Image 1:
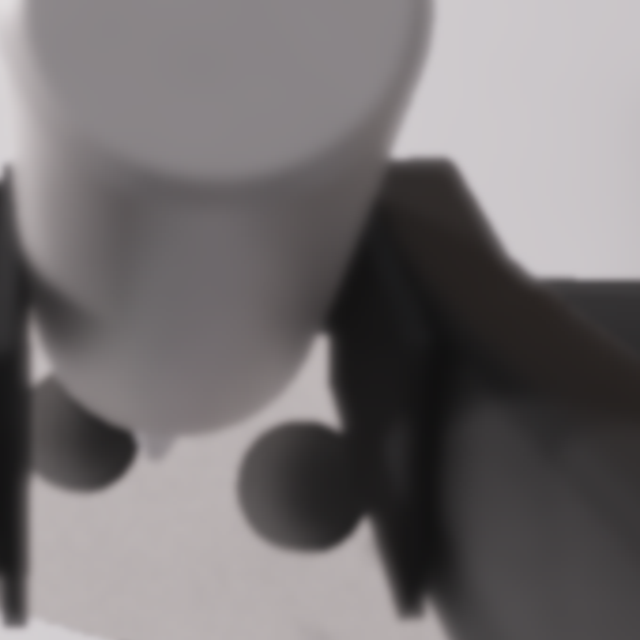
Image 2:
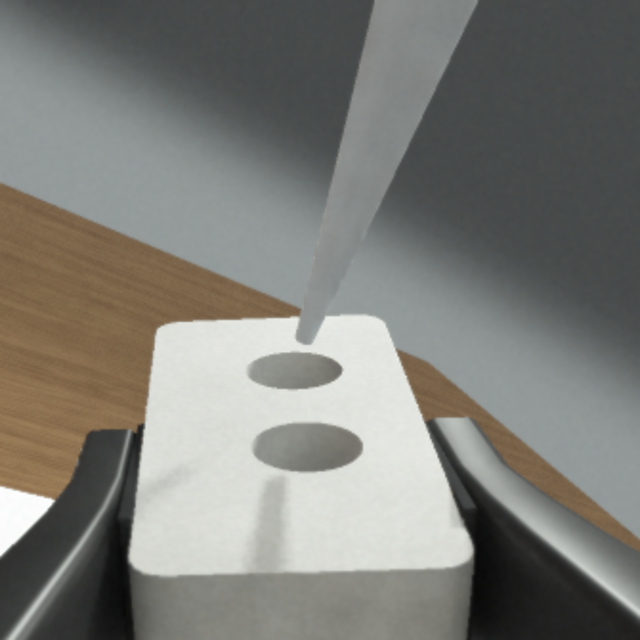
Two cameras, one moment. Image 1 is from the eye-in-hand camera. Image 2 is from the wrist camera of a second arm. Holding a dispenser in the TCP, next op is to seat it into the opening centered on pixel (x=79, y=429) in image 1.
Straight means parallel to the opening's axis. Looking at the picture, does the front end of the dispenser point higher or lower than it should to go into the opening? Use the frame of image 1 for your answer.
lower

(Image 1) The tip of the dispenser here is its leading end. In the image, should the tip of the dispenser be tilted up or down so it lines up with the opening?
up

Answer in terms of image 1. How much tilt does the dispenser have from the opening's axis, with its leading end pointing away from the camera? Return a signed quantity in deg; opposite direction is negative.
+18

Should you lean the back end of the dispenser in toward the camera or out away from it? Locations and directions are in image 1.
away

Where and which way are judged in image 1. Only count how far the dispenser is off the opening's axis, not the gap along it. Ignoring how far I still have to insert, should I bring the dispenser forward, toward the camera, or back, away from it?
I should bring it back.

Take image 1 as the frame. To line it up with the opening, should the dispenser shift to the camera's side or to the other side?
the other side
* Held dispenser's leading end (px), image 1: (154, 449)
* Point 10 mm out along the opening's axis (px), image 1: (43, 429)
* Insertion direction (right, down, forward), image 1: [0.38, 0.07, 0.92]
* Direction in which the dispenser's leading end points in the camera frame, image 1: [0.08, 0.27, 0.96]
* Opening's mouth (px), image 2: (293, 370)
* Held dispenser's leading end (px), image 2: (304, 339)
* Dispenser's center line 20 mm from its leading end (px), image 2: (361, 178)
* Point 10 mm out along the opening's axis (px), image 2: (293, 291)
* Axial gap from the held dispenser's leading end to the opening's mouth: 8 mm
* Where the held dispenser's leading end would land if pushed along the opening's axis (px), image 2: (303, 401)
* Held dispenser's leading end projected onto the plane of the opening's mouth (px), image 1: (178, 448)

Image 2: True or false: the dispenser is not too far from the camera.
True
